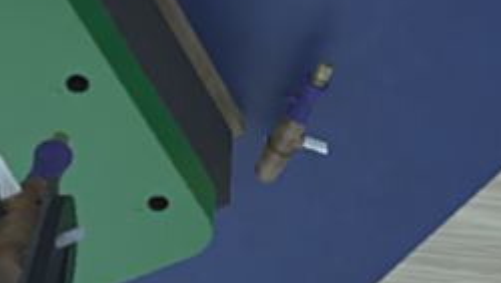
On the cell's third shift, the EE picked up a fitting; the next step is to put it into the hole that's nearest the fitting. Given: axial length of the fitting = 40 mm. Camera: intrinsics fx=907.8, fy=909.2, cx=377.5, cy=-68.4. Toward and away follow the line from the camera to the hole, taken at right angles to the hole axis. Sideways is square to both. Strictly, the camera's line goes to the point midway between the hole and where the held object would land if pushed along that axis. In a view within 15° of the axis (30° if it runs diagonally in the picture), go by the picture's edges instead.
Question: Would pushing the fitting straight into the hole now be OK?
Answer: Not yet. Tilt the fitting's back end 3° right and 9° farther from the camera, pivoting on its tip. Shift the fitting 3 mm farther from the camera. Then guide it straight in.
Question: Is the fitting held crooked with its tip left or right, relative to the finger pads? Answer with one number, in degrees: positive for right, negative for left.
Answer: 0
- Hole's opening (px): (77, 84)
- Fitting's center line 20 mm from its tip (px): (34, 200)
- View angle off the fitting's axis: 31°
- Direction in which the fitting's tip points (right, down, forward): [-0.12, -0.29, 0.95]
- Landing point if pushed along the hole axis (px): (80, 73)
